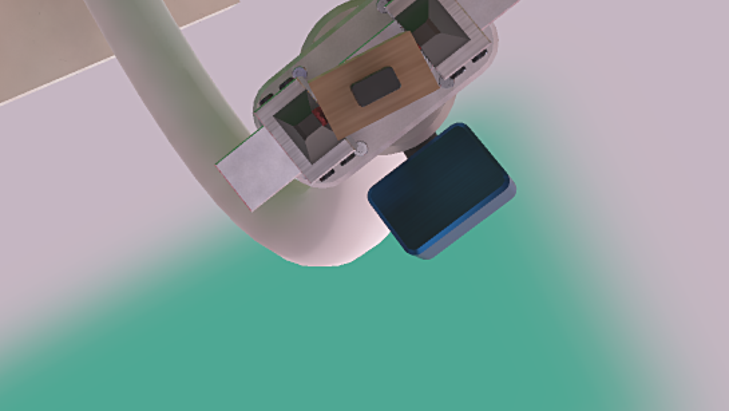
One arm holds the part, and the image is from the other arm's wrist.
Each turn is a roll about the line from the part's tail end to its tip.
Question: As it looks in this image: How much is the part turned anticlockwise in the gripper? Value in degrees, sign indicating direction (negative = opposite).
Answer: -12
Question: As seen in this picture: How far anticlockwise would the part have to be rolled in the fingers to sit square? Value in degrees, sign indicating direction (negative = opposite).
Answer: 12
